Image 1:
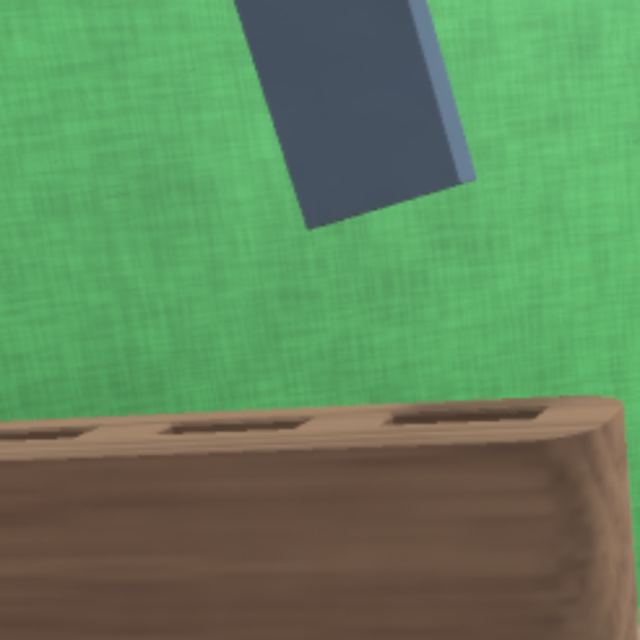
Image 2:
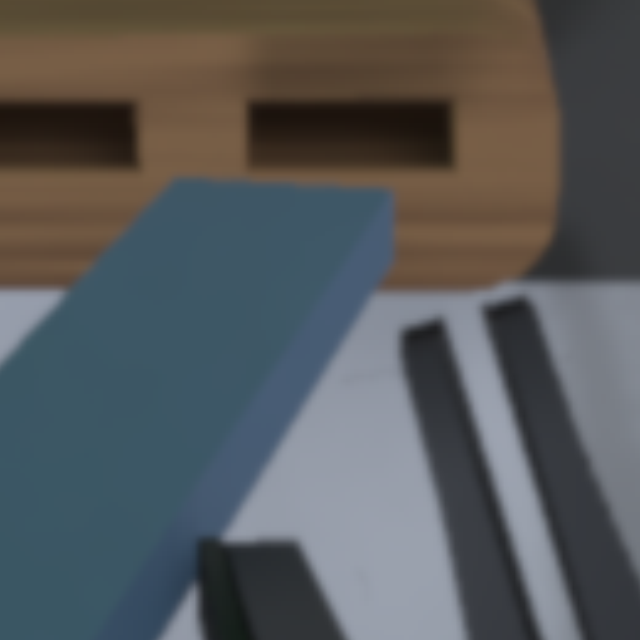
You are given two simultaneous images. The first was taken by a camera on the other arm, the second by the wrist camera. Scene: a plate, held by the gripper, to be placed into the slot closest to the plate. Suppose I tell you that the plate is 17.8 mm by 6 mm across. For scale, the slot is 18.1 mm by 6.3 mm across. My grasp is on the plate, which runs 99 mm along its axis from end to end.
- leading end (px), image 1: x=392, y=205
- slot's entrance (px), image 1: x=459, y=416
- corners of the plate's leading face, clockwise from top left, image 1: x=307, y=231, x=460, y=184, x=477, y=179, x=328, y=225
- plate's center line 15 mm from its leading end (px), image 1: x=347, y=57
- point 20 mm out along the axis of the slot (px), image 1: x=438, y=227
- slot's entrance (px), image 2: x=348, y=136
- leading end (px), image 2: x=283, y=217
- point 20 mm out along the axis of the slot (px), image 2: x=344, y=202
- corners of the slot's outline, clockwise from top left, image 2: x=245, y=102, x=453, y=101, x=453, y=170, x=246, y=170
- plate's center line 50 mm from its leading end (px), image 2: x=100, y=455
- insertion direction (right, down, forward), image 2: [0.15, -0.30, 0.94]
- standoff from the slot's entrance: 23 mm
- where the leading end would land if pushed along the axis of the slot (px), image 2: x=294, y=142
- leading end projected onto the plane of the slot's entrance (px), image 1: x=417, y=418
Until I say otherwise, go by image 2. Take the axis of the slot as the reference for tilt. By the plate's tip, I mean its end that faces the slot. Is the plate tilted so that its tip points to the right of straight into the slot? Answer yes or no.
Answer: yes
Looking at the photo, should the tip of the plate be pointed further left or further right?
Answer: It should be pointed further left.
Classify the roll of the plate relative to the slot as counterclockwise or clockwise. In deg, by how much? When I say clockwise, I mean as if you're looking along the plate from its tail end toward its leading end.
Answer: 0 degrees
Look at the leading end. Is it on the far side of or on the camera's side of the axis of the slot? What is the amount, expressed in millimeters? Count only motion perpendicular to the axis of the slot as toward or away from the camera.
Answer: far side, 1 mm
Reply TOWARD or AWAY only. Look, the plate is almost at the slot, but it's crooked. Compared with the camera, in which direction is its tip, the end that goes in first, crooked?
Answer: TOWARD
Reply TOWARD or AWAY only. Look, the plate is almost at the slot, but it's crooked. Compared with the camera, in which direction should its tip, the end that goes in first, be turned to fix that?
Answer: AWAY
